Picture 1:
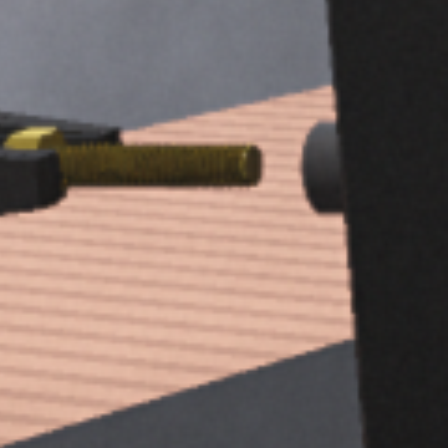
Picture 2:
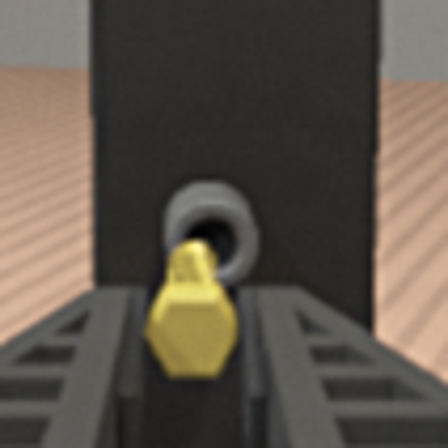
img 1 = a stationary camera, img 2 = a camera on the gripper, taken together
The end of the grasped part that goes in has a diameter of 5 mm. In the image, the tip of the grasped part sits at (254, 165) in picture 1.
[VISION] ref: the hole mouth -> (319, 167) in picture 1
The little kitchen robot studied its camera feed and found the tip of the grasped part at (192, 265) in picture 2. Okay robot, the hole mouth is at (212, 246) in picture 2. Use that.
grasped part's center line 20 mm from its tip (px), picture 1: (88, 166)
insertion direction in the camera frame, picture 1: [0.97, -0.01, -0.23]
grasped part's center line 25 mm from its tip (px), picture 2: (192, 327)
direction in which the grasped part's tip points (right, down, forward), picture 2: [0.00, -0.22, 0.98]
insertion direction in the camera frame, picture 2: [-0.03, -0.21, 0.98]
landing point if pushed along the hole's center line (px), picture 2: (190, 247)
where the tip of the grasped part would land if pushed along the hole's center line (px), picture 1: (328, 164)
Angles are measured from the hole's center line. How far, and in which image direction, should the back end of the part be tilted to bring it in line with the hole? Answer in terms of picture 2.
2° to the right
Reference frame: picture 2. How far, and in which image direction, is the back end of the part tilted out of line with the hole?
2° to the left
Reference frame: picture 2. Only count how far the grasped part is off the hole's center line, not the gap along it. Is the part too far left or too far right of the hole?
left
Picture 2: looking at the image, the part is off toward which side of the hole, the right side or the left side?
the left side
